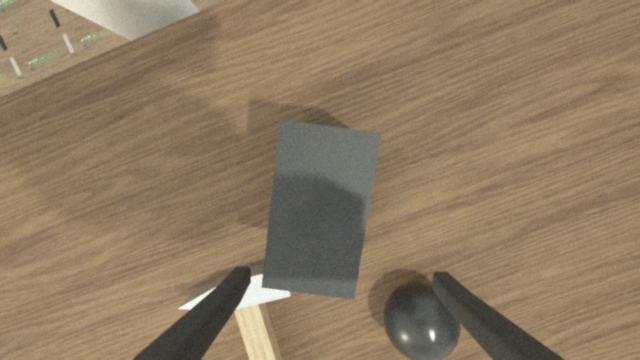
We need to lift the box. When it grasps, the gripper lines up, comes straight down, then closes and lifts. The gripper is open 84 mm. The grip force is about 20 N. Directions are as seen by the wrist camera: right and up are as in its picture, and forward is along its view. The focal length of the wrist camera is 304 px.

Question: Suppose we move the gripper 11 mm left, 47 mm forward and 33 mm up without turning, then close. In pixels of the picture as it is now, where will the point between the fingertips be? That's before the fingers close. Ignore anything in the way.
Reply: (317, 200)

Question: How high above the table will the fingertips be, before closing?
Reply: 55 mm

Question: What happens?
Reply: It's held firmly, and lifts cleanly.
